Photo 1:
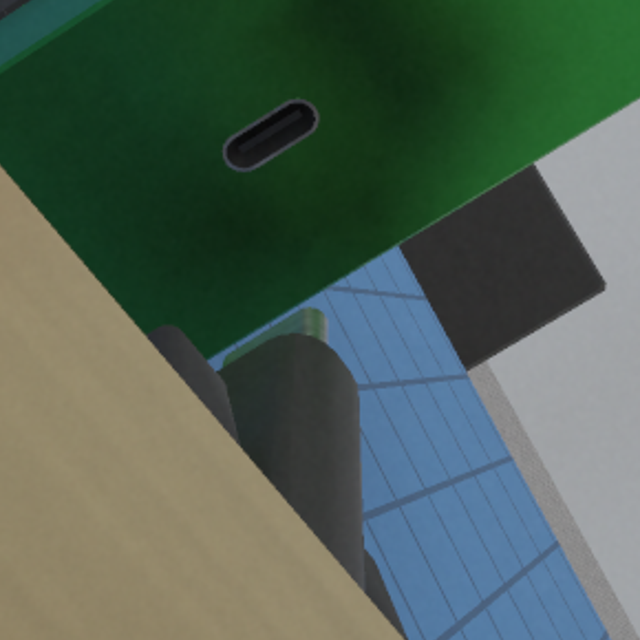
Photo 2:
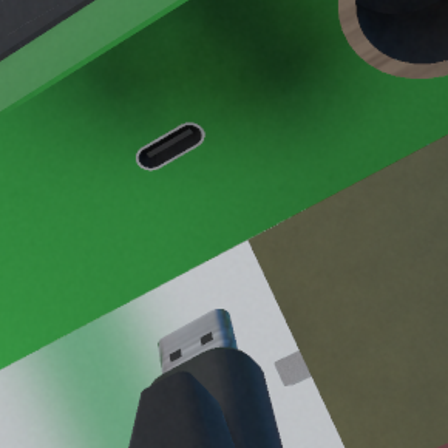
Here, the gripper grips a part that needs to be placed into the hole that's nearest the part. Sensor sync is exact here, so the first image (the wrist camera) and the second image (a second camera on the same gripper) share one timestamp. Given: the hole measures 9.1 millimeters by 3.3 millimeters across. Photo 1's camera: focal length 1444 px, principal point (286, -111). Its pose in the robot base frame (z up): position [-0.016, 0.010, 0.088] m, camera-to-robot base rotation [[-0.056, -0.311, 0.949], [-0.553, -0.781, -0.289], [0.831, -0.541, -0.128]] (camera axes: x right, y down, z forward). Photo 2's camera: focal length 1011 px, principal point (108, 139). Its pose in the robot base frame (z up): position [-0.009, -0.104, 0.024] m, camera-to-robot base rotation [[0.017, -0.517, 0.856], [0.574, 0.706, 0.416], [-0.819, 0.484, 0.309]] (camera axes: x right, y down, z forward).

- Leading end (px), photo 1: (275, 343)
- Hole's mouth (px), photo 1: (270, 135)
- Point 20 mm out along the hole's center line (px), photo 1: (277, 250)
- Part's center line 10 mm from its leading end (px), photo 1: (268, 429)
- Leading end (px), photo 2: (193, 329)
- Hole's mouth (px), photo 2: (169, 146)
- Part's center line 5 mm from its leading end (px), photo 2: (200, 367)
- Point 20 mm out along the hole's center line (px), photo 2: (179, 244)
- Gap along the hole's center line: 33 mm
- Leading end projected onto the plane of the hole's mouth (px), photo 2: (174, 149)
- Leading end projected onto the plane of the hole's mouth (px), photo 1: (264, 130)

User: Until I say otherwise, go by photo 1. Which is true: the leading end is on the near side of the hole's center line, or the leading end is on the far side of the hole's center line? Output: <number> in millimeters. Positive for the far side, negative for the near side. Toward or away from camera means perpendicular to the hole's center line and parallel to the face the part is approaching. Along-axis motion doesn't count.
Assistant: 0

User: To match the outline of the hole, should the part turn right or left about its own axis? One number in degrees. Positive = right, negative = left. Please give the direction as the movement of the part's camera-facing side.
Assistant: 1.3

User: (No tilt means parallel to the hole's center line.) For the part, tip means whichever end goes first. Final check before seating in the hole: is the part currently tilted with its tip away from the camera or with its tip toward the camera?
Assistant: It is tilted with its tip 3.4° away from the camera.

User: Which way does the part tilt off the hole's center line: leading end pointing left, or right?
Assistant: Right

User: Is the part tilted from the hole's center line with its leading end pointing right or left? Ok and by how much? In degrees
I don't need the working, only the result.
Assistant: 3.8° right
